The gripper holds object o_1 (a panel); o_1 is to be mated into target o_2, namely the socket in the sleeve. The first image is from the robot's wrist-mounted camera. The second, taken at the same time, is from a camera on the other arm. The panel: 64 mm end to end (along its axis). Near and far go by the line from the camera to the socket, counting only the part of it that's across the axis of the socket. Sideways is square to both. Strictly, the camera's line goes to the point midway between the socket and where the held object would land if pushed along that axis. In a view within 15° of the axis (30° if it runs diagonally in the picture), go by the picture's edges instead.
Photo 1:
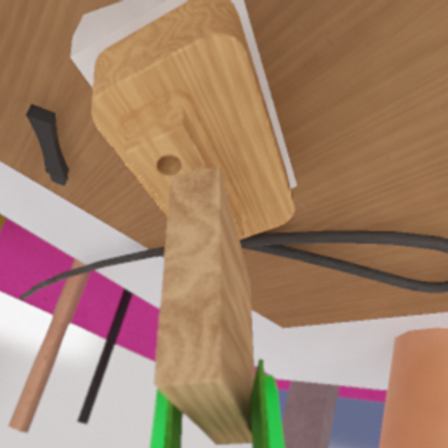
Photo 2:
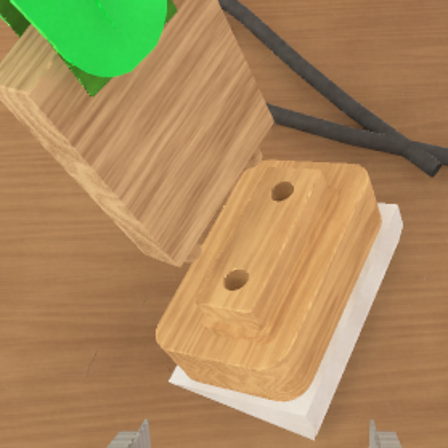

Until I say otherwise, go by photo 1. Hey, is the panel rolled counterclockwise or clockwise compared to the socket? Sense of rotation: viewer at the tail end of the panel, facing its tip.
Clockwise

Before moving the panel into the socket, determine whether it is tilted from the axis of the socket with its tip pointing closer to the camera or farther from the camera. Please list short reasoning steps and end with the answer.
If it were straight, the panel would be seen about 48° from end-on
It's seen about 44° from end-on
Its tail end leans 48 - 44 = 4° closer to the camera, so its tip points farther from the camera
Final answer: Farther

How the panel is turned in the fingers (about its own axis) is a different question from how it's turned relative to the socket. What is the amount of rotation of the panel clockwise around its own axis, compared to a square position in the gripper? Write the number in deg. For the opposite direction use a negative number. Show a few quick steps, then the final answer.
Across its tip, its midline runs from (208, 220) to (226, 216)
Square in the fingers, that would run from (207, 218) to (227, 218)
So it's rolled about 13° counterclockwise
Final answer: -13

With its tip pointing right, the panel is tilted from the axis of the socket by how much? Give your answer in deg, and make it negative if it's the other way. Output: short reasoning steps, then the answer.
Tip at (217, 218)
50 mm back along its center line: (217, 366)
If it were straight, that would be at (235, 370)
The difference has a component of 17.5 px left
At about 3.98 px/mm, that's 17.5 / 3.98 = 4.4 mm
Its tail end leans asin(4.4 / 50) = 5° that way, so its tip points right
Final answer: 5

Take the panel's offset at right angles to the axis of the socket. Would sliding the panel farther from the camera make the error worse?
No

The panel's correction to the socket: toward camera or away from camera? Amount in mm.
Away from camera, 2.4 mm.

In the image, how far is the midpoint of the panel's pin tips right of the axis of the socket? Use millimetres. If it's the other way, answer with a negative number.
7.0

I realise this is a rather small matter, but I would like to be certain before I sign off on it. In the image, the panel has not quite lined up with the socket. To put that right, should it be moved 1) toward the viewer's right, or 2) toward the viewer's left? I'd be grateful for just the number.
2
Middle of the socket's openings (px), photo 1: (193, 202)
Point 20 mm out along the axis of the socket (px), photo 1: (197, 252)
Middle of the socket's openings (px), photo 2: (259, 233)
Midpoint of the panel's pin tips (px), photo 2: (223, 206)
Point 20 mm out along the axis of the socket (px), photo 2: (230, 180)
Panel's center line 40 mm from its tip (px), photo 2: (146, 91)
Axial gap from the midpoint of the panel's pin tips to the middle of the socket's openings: 9.8 mm
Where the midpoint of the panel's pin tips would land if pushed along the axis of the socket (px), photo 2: (237, 231)
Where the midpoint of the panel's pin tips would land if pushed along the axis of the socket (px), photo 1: (214, 194)

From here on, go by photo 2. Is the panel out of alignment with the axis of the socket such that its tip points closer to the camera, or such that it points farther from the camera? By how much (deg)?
Farther, 6°

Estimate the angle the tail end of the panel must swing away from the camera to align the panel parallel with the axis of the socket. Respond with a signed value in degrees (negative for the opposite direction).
6
